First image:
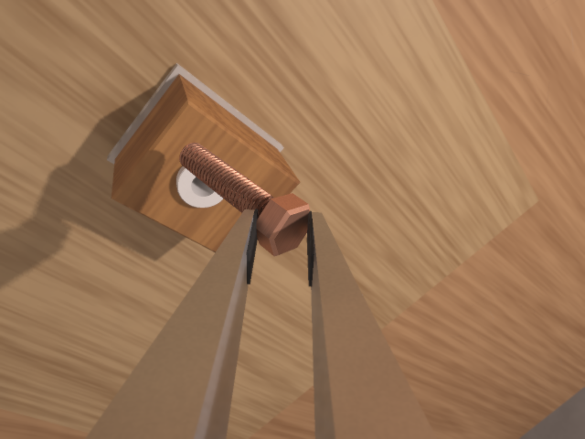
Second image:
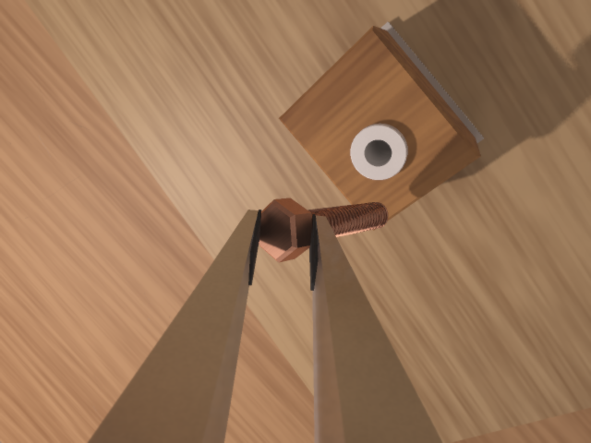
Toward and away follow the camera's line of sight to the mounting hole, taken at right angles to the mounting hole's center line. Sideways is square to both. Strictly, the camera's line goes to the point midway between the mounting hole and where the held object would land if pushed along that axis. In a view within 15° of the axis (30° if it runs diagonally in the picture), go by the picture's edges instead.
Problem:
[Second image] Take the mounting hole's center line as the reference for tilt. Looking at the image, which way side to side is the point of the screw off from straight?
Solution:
Right
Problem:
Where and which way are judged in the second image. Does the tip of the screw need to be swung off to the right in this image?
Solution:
No.
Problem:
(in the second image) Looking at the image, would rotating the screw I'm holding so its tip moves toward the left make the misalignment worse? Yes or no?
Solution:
No
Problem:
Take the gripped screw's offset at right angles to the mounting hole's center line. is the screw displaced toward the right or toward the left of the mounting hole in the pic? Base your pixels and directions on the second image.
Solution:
toward the right
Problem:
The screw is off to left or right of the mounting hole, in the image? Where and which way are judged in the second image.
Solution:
Right
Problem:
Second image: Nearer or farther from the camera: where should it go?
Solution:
nearer
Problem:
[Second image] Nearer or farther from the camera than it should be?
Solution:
farther
